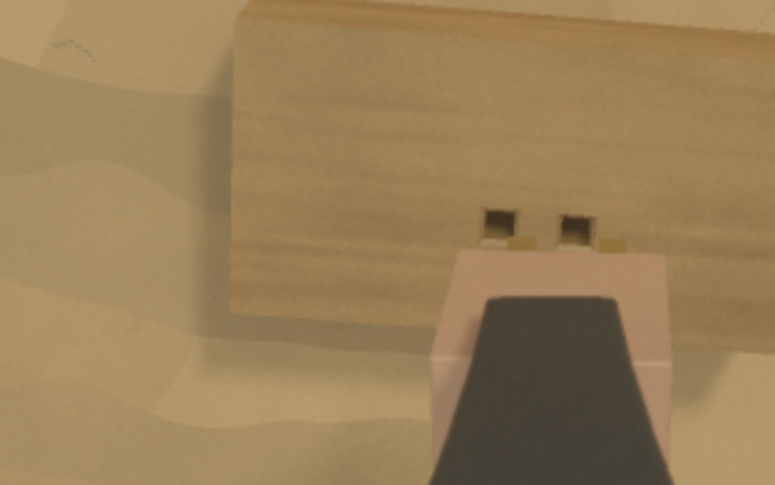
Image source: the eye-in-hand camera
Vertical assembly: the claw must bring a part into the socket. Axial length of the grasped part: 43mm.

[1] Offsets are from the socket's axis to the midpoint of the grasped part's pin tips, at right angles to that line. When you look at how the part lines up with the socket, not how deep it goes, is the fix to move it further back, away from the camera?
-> Yes
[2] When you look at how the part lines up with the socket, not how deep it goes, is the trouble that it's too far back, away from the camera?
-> No
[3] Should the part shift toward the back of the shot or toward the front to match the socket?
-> Toward the back
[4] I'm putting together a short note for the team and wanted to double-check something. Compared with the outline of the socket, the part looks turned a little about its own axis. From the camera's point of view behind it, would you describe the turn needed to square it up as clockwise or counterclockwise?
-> Clockwise
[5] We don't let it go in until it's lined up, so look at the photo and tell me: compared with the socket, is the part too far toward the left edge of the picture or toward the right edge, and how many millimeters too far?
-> Toward the right edge, 4.2 mm
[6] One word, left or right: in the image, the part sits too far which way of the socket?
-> right
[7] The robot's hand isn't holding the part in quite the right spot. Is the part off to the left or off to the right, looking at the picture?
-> It's off to the right.
